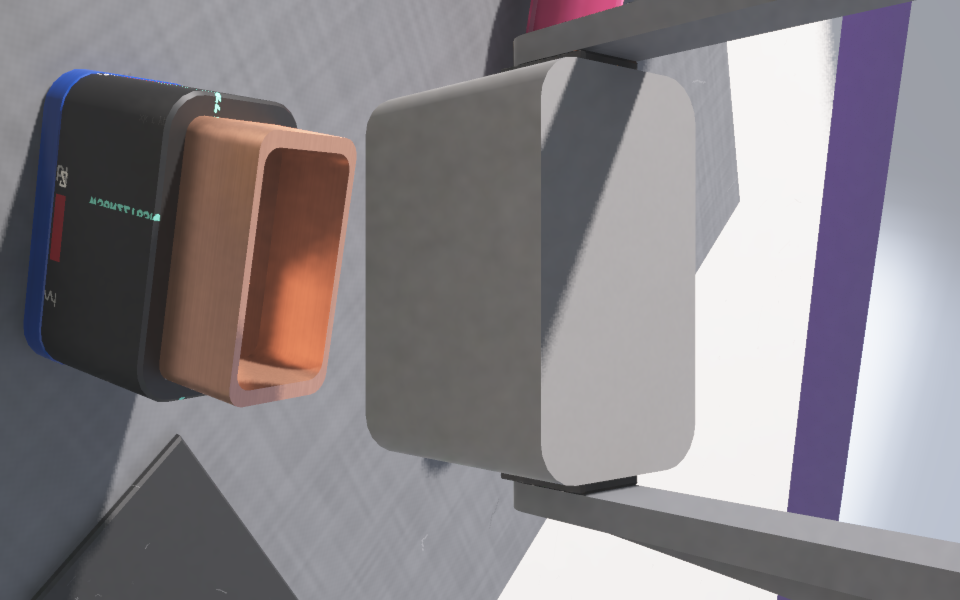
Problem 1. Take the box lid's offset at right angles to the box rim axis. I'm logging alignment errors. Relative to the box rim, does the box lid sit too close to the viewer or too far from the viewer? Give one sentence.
It sits too close to the viewer.

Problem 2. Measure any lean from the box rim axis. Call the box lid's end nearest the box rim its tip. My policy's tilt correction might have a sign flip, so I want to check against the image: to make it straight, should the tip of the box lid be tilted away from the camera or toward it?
The tip should be tilted toward the camera.

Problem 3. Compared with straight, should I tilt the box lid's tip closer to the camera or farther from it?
Closer to the camera.

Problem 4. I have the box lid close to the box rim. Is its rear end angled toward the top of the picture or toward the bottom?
Top

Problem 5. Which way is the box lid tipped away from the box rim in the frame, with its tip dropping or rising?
dropping

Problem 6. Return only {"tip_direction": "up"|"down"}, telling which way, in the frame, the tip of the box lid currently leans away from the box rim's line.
{"tip_direction": "down"}

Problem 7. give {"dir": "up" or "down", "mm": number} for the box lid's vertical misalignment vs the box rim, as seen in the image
{"dir": "up", "mm": 4.7}
